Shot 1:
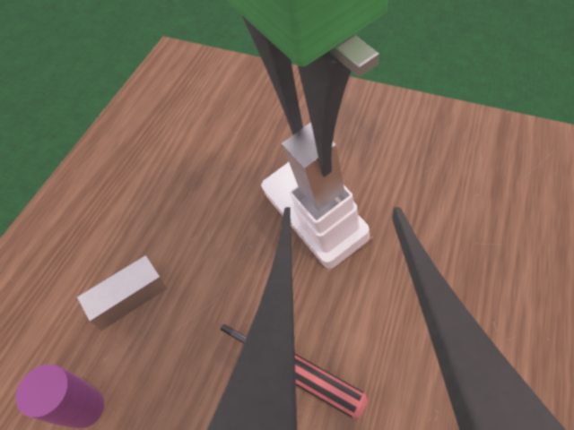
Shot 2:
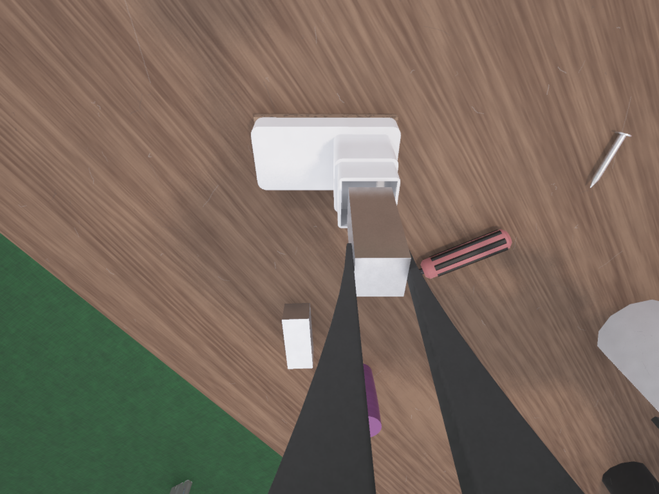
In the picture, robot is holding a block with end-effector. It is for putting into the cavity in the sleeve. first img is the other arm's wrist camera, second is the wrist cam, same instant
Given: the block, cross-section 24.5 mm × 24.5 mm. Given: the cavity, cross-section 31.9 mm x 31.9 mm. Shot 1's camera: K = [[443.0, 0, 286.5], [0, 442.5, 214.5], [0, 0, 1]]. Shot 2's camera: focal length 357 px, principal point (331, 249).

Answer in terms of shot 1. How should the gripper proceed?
It's lined up and straight, so guide it straight in.
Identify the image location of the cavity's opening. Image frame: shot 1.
(320, 193)
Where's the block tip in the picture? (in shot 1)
(321, 190)
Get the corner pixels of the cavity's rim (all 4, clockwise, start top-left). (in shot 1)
(291, 192), (324, 167), (350, 195), (316, 221)
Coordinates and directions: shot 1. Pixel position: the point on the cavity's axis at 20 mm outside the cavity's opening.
(316, 180)
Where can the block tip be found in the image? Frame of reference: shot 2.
(368, 205)
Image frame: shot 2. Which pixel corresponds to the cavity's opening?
(367, 204)
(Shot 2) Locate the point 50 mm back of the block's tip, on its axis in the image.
(377, 262)
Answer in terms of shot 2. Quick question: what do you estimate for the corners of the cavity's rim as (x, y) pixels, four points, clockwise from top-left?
(341, 180), (397, 180), (391, 226), (340, 226)
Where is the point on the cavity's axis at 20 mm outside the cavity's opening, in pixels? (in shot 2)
(371, 224)
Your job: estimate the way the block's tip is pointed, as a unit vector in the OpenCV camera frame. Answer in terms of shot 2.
[-0.01, -0.64, 0.77]
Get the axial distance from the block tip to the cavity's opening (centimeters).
0.36 cm
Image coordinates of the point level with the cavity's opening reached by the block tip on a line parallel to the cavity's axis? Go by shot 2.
(368, 202)
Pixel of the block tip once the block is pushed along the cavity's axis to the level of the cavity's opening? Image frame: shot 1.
(322, 192)
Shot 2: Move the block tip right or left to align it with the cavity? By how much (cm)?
left, 0.03 cm
